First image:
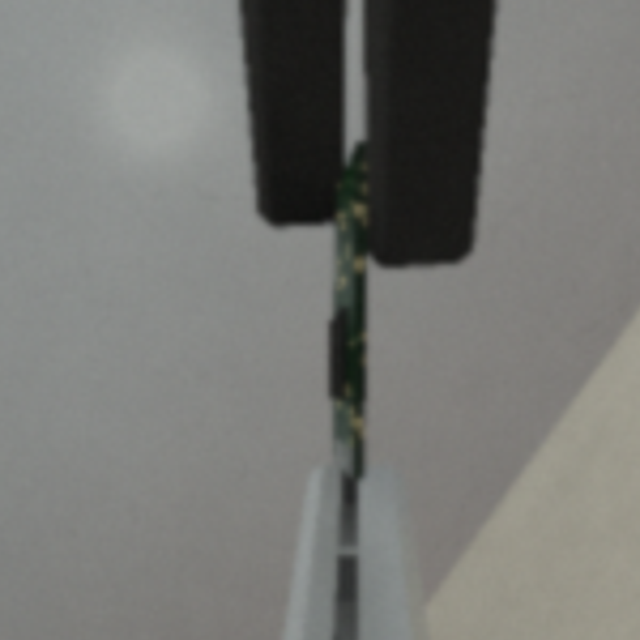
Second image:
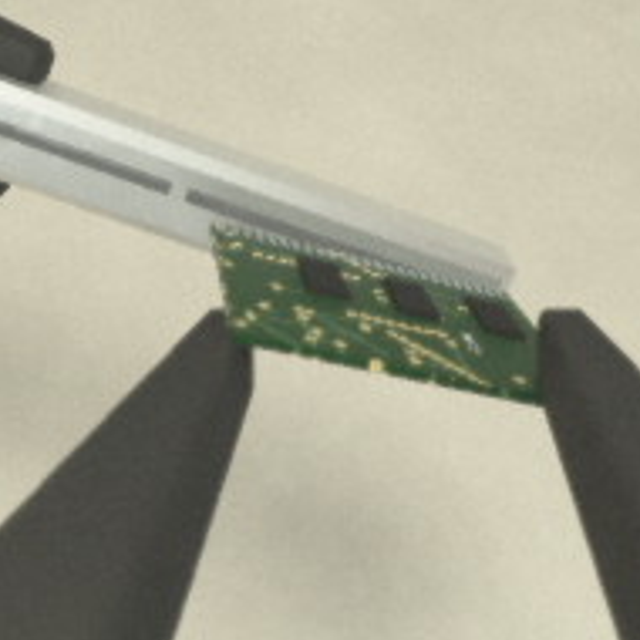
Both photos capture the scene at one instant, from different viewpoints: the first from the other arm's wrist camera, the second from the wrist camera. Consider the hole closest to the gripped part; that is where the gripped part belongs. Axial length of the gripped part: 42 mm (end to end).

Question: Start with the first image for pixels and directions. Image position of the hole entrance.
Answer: (348, 502)
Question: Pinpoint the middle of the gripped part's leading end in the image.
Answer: (346, 469)
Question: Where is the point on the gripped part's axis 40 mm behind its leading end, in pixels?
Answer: (349, 186)
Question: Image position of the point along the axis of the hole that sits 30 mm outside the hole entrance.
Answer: (348, 289)
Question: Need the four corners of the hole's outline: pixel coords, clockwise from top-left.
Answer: (342, 466), (357, 466), (357, 549), (338, 549)
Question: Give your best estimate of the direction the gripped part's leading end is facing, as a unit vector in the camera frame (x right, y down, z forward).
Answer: [-0.01, 0.99, 0.12]
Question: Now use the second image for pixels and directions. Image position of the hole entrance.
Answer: (337, 248)
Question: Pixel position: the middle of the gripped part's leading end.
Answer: (363, 262)
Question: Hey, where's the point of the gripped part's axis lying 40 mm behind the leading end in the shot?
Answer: (423, 372)
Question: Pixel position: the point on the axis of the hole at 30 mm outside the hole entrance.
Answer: (345, 310)
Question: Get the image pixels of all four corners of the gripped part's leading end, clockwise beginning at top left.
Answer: (215, 221), (503, 291), (500, 299), (212, 230)
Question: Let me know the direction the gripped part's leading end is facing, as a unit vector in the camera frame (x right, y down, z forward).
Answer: [-0.21, -0.32, 0.93]
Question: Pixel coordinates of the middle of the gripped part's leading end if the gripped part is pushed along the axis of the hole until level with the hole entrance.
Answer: (362, 255)
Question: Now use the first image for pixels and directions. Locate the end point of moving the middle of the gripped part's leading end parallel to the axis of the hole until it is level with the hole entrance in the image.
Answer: (346, 496)
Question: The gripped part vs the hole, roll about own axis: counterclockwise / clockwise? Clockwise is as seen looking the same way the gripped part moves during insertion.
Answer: Counterclockwise
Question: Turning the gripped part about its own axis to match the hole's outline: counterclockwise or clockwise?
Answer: Clockwise
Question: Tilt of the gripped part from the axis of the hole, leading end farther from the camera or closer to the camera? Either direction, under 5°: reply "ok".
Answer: Closer
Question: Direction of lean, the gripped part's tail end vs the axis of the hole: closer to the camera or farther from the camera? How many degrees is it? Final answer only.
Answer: Farther, 9°
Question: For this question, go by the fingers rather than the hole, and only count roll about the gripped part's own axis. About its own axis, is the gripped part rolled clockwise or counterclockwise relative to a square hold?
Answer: Clockwise
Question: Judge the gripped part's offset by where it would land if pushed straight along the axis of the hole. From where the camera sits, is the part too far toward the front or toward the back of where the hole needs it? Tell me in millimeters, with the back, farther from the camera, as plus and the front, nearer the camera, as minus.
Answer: +4.3 mm
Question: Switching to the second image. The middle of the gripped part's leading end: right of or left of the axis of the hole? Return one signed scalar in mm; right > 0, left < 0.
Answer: 3.9
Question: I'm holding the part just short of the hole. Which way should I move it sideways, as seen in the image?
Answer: Left.
